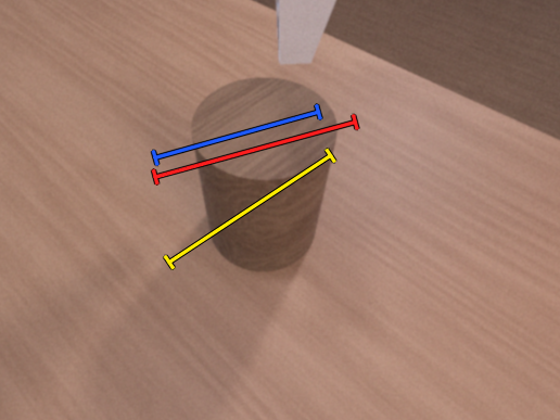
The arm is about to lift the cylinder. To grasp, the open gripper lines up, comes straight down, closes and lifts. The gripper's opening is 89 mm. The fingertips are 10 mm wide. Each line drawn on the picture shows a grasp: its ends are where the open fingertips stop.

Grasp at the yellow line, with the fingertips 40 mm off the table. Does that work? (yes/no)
yes
